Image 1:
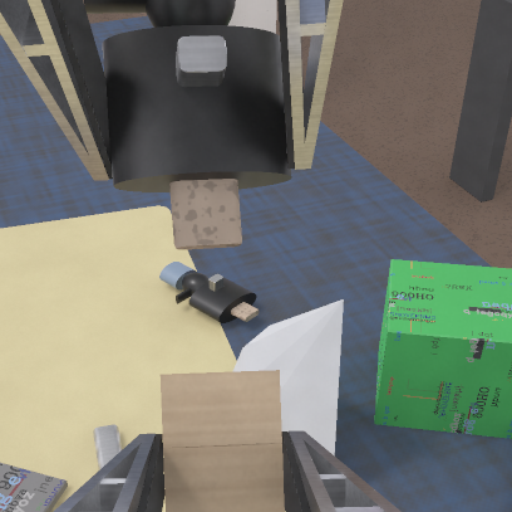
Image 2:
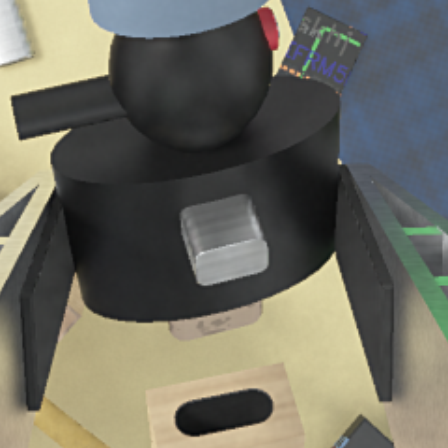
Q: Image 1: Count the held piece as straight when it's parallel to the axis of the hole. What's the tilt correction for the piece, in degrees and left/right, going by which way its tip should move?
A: 2.2° left

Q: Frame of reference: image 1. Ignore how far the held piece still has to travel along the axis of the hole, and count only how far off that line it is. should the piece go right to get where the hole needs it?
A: yes

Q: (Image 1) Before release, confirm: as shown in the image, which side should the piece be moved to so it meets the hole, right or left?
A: Right

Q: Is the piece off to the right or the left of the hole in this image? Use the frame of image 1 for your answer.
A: The left
